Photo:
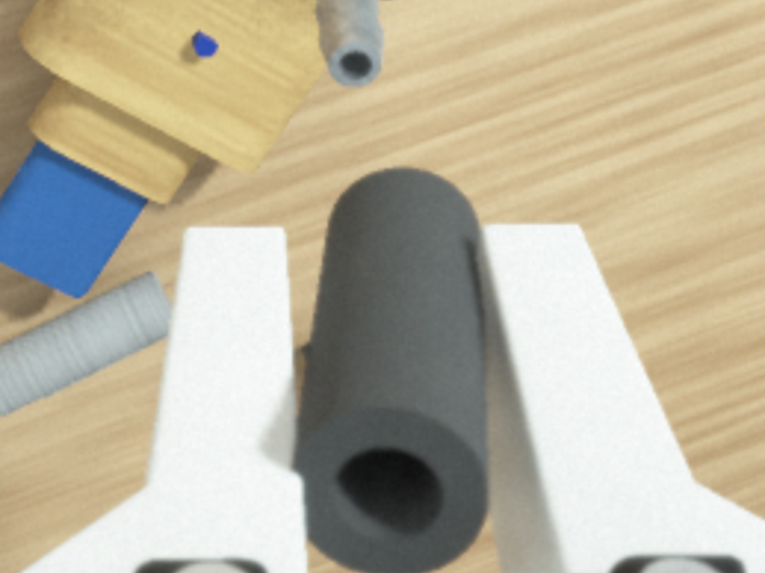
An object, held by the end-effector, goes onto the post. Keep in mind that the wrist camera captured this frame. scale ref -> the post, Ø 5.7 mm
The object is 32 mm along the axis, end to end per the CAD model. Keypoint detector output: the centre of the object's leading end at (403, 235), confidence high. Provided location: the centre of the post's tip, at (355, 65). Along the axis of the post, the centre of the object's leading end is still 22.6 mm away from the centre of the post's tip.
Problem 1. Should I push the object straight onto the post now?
No. Swing the object's tail end 5.9 degrees right and 11.5 degrees away from the camera, pivoting on its leading end. Move the object 1.7 mm left and 0.8 mm toward the camera. Then slide it straight on.

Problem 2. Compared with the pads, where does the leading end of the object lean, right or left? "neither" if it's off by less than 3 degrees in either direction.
Right

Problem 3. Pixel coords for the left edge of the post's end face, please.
(328, 69)

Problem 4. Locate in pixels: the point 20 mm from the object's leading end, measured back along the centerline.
(394, 382)

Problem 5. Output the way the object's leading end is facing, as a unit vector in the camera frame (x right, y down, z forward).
[0.13, -0.33, 0.94]

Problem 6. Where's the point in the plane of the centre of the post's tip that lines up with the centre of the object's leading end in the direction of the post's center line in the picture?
(376, 70)
